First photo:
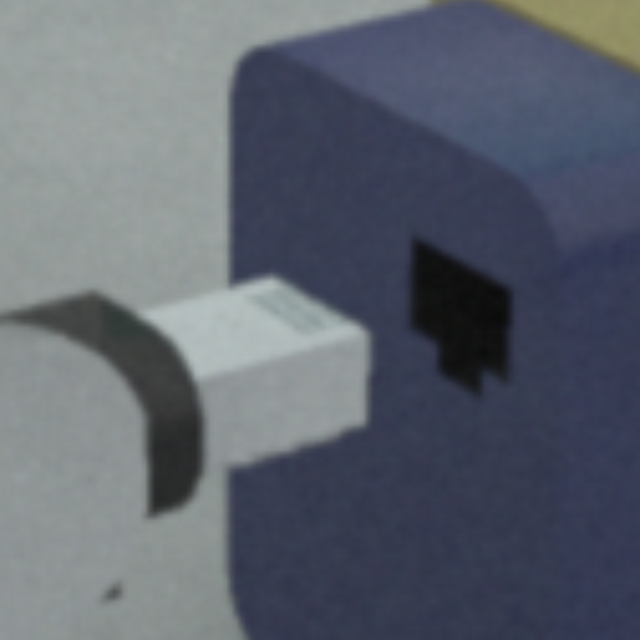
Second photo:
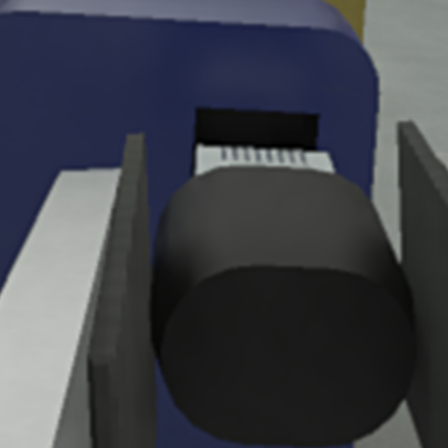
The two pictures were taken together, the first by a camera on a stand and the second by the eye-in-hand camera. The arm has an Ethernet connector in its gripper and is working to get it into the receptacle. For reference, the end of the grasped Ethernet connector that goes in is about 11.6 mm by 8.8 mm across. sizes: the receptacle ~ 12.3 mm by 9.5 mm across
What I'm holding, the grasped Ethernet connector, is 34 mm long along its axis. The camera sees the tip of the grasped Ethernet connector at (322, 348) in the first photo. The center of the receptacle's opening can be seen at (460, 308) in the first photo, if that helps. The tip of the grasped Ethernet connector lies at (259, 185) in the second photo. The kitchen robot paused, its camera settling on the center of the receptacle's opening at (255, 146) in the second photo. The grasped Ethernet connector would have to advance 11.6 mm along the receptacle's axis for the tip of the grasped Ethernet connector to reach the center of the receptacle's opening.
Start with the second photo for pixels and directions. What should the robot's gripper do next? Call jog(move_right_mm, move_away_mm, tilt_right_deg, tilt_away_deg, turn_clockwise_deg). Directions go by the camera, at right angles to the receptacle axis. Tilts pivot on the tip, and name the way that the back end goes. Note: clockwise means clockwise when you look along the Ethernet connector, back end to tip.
jog(0.2, -0.2, 0, 0, 0)
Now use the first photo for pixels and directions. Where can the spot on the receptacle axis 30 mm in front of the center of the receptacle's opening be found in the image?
(97, 408)
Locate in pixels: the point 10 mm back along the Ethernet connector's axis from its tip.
(200, 382)
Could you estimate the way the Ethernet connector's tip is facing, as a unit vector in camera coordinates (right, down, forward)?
[0.80, -0.11, 0.59]
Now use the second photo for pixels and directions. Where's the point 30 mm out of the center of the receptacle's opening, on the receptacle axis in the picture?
(275, 259)
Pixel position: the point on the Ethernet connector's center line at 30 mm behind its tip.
(284, 328)
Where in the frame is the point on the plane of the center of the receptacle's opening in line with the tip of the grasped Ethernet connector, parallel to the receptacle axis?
(253, 148)
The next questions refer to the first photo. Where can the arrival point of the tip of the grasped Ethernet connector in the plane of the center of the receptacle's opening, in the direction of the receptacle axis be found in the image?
(458, 310)
